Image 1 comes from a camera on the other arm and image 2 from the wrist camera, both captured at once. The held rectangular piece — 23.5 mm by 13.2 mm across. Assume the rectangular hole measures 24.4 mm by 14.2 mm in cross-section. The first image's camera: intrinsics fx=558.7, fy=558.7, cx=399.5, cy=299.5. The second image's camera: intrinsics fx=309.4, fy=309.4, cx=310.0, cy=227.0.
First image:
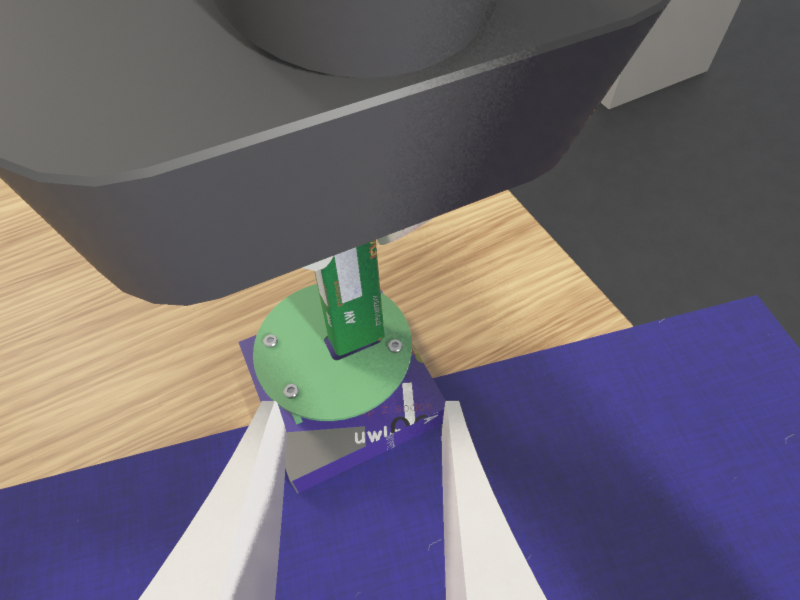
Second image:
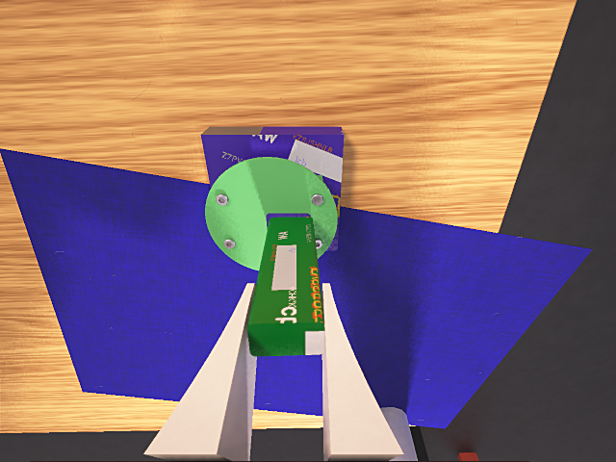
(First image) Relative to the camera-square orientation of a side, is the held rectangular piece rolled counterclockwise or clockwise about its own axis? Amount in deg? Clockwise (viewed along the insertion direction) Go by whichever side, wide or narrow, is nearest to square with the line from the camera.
Counterclockwise, 16.2°

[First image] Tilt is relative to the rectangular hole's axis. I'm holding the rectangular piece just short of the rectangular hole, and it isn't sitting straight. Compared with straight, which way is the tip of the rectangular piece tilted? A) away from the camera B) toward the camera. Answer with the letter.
B

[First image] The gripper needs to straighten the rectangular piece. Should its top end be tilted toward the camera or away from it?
toward

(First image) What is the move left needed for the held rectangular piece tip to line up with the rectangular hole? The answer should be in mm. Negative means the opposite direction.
1.7

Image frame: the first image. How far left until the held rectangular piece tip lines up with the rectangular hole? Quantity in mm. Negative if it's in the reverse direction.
1.7
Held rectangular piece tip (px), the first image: (356, 336)
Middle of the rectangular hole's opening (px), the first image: (352, 339)
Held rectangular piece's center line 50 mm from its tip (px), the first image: (344, 255)
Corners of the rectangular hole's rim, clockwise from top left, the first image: (322, 337), (370, 317), (383, 341), (334, 362)
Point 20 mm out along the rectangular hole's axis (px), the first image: (348, 315)
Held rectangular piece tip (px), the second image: (291, 228)
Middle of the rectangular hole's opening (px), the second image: (288, 224)
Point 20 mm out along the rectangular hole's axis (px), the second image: (286, 245)
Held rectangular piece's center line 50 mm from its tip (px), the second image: (289, 281)
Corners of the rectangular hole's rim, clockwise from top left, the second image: (265, 213), (311, 213), (311, 235), (267, 235)
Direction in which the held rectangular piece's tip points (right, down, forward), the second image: [-0.04, -0.42, 0.91]
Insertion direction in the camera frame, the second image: [0.00, -0.53, 0.85]
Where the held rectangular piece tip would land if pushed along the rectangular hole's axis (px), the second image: (291, 225)
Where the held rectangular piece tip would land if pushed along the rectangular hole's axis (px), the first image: (356, 339)

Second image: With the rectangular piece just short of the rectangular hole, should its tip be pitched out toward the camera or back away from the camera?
Out toward the camera

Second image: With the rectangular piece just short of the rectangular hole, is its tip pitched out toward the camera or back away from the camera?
Back away from the camera

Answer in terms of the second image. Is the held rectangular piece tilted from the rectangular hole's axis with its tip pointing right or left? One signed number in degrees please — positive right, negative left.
-1.4

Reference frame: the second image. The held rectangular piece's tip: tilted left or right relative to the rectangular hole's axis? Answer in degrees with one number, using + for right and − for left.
-1.4
